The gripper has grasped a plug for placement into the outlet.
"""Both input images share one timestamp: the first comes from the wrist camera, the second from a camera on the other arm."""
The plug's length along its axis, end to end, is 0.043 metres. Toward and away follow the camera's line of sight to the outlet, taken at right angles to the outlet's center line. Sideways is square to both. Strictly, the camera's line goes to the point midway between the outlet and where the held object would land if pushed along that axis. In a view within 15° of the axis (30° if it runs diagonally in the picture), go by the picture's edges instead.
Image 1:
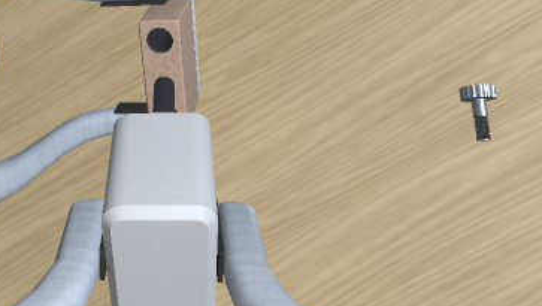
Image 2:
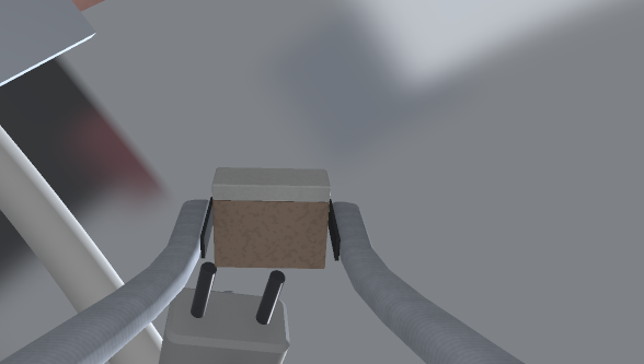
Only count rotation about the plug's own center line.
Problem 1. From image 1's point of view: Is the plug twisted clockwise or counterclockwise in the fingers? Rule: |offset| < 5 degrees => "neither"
neither

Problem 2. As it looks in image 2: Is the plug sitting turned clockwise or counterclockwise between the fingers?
Clockwise

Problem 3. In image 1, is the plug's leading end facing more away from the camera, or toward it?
Away

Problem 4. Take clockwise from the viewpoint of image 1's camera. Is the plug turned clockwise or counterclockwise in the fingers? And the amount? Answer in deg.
2 degrees counterclockwise
